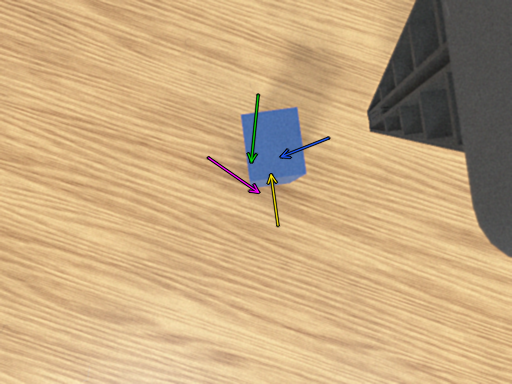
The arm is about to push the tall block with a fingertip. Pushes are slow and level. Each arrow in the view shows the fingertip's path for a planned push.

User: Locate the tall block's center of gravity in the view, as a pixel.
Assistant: (270, 155)
